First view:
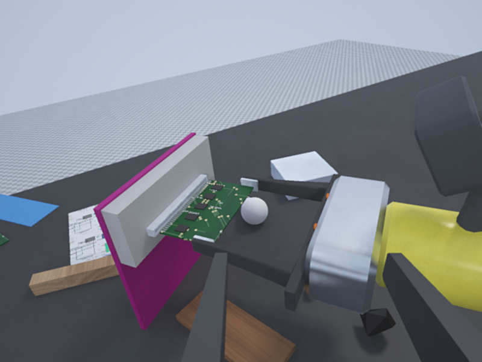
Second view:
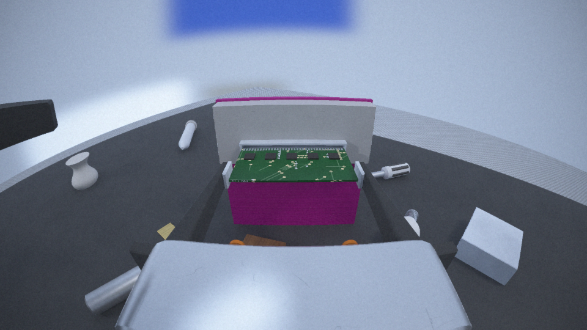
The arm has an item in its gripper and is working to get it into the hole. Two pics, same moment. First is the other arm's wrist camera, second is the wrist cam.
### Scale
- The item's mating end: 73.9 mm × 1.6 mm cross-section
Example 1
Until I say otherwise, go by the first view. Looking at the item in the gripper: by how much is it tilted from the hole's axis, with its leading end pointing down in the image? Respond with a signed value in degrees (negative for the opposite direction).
0

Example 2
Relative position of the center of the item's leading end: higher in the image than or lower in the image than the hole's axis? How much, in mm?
Lower, 0.2 mm

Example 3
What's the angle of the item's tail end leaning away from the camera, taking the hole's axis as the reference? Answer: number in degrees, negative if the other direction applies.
0
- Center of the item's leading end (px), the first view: (186,203)
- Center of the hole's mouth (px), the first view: (183,203)
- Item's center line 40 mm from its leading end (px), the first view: (231,212)
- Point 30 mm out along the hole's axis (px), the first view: (216,209)
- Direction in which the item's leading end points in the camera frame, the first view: [-0.91, -0.14, 0.39]
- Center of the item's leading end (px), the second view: (293,149)
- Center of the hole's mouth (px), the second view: (293,147)
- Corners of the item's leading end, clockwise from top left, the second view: (244,148), (341,148), (341,150), (244,150)
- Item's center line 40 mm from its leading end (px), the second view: (293,178)
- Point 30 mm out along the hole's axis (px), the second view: (293,167)
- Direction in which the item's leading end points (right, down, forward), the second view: [-0.01, -0.47, 0.88]
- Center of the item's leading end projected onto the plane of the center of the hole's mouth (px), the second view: (293,147)
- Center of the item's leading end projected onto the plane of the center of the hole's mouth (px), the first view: (183,203)
